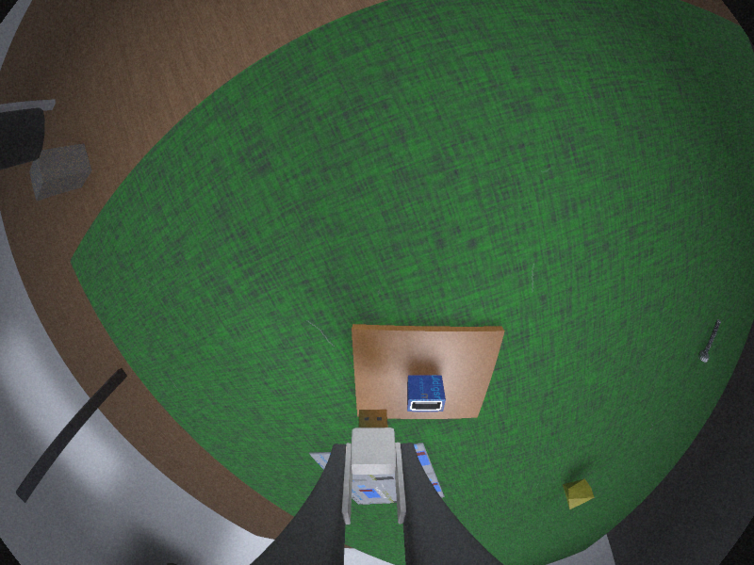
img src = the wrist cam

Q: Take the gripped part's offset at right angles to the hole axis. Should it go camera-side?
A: Yes.
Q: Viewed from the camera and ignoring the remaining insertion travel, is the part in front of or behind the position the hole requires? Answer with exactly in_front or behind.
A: behind
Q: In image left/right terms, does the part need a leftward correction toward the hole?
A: No
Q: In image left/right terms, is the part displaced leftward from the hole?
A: Yes
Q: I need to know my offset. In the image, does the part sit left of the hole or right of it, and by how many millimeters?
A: Left of it, 23 mm
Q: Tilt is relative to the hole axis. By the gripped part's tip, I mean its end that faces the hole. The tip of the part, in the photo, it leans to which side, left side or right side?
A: left
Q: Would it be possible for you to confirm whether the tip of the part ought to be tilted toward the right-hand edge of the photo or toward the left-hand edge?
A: It ought to be tilted toward the right-hand edge.
